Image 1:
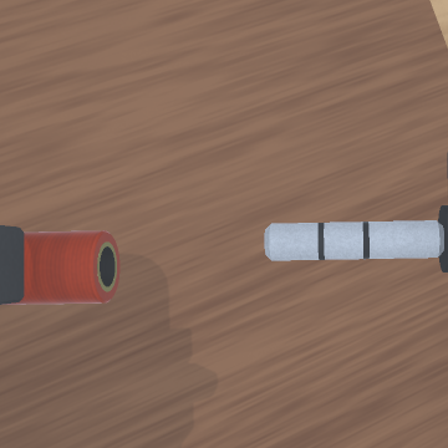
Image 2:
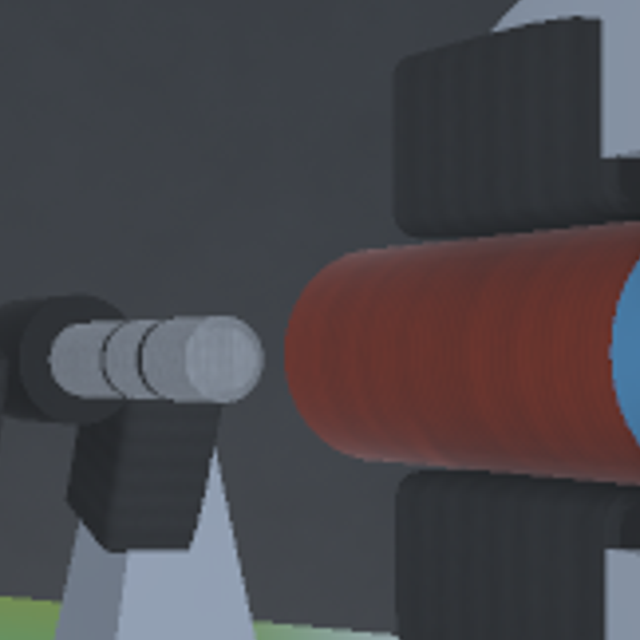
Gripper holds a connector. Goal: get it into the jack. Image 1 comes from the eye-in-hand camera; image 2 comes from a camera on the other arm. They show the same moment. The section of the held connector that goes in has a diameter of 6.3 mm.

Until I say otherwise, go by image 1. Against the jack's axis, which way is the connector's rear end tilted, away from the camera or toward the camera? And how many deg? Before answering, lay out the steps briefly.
If it were straight, the connector would be seen about 82° from end-on
It's seen about 82° from end-on
Its rear end leans 82 - 82 = 0°
=> 0°
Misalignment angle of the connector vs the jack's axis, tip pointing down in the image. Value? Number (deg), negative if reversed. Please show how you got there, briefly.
Tip at (266, 242)
20 mm back along its center line: (383, 240)
If it were straight, that would be at (383, 240)
The difference has a component of 0.0 px down in the image
At about 5.88 px/mm, that's 0.0 / 5.88 = 0.0 mm
Its rear end leans asin(0.0 / 20) = 0° that way
=> 0
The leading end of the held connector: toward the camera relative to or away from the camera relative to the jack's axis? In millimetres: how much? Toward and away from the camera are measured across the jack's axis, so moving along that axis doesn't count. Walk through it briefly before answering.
Image 1: tip at (266, 242), jack at (107, 266)
Image 2: tip at (229, 359), jack at (375, 354)
Let g be the gap along the axis, d the offset away from image 1's camera, and s the offset downward in image 1
s ≈ -3.7 mm
In image 1 it looks 25.5 mm out along the axis: 0.93 g + 0.37 d + 0.01 s = 25.5
In image 2 it looks 0.3 mm across the axis (down is positive): -1.0 d - 0.01 s = 0.3
Solving: g = 27.6 mm, d = -0.3 mm
=> toward, 0.3 mm
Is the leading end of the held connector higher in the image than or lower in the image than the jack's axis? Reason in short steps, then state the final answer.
Tip at (266, 242), jack at (107, 266)
Gap along the axis ≈ 27.5 mm
Pushed straight in, it lands at (106, 245)
Its miss has a component of 21.5 px up in the image
Scale that way ≈ 5.82 px/mm
Offset = 21.5 / 5.82 = 3.7 mm
=> higher
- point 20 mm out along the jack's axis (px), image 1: (223, 264)
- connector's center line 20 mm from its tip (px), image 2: (124, 359)
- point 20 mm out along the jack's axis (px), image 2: (228, 355)
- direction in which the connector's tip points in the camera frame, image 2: [0.34, 0.00, -0.94]
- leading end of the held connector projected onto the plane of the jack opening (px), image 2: (429, 358)
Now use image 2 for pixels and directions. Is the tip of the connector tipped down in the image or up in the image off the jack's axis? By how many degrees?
0°
